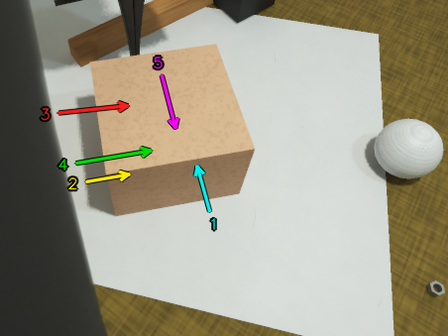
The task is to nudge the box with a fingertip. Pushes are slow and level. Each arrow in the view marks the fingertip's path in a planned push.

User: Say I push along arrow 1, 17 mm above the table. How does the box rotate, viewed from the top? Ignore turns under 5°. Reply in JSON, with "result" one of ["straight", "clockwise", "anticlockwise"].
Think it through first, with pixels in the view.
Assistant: The push goes from [209, 211] to [197, 166].
In the view, it goes mostly up.
The center of mass is at [166, 129]. Projected to the push's height, it's at [166, 142].
The push's line passes right of the center of mass.
Pushing up, right of the center of mass, turns it counterclockwise.
Answer: {"result": "anticlockwise"}
